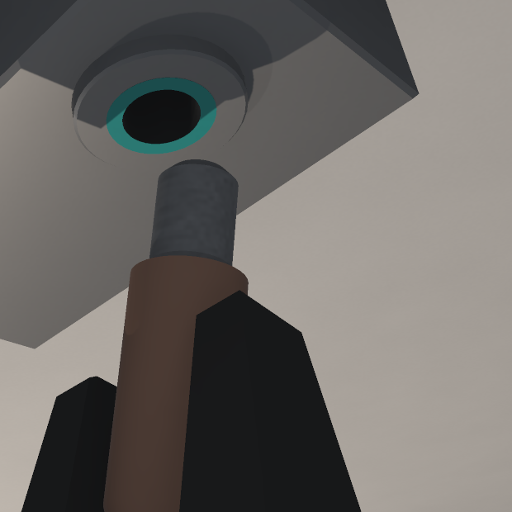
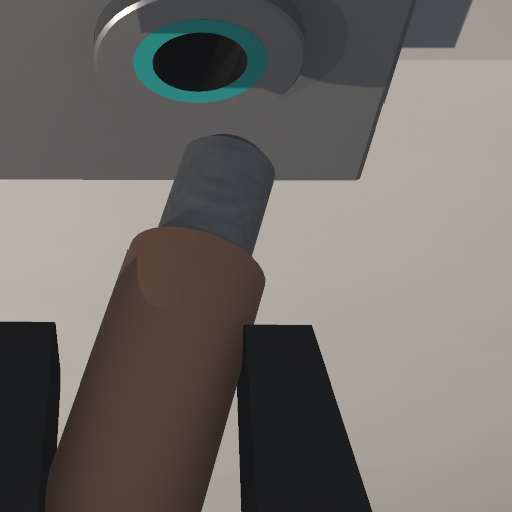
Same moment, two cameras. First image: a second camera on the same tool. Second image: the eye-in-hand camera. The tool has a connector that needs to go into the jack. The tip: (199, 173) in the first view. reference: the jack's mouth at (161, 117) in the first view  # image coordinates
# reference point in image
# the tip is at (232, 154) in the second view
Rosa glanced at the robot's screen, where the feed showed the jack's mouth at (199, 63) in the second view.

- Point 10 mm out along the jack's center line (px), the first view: (172, 179)
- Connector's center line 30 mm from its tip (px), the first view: (176, 412)
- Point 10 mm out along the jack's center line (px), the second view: (200, 141)
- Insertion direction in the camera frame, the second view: [0.02, -0.90, 0.43]
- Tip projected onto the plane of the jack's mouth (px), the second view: (230, 70)
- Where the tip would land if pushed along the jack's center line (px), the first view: (186, 107)

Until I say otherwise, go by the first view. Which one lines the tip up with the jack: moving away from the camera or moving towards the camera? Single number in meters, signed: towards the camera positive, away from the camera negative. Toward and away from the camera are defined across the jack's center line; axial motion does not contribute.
-0.001

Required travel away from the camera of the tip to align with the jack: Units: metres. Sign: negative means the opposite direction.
0.001

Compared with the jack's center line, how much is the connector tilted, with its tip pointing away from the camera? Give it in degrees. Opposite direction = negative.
-8

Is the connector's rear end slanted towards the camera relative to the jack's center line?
No

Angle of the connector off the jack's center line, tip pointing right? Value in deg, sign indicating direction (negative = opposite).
14

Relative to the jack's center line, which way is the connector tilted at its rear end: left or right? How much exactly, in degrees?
Left, 14 degrees

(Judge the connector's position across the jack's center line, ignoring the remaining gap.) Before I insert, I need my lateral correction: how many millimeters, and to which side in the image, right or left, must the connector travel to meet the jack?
3 mm, left
